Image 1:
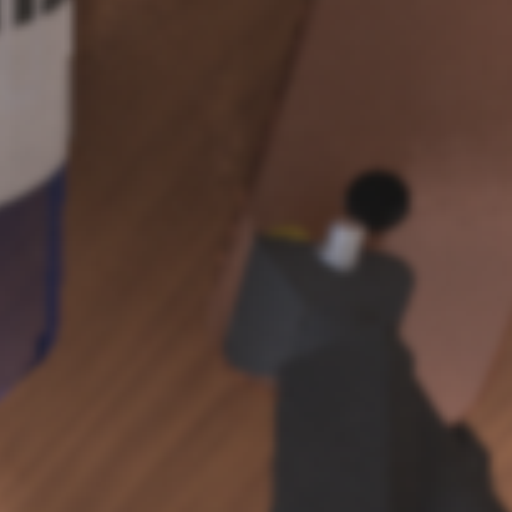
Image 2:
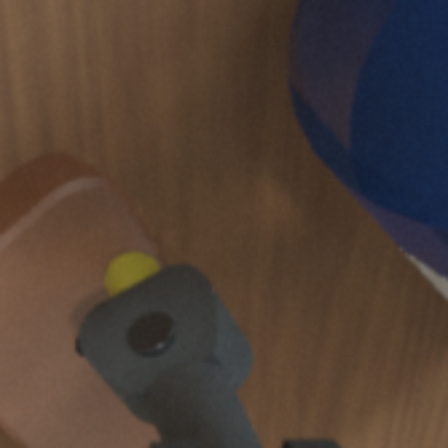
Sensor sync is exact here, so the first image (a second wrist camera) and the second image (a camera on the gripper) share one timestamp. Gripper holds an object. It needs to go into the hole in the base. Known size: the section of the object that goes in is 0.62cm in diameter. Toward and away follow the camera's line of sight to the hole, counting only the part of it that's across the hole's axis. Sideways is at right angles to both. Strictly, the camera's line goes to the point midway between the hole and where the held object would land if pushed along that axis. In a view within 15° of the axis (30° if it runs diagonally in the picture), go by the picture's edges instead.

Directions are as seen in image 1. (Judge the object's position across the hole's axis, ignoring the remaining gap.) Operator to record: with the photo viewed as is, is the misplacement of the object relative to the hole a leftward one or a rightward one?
Leftward

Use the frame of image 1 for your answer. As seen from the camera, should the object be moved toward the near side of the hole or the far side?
near

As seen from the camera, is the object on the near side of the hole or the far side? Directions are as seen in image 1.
far

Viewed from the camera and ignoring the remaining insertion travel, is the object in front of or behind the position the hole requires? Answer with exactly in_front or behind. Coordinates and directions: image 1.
behind

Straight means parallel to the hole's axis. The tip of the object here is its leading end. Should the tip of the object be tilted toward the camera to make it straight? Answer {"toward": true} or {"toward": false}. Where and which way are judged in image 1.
{"toward": false}

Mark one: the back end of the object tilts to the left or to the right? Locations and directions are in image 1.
right
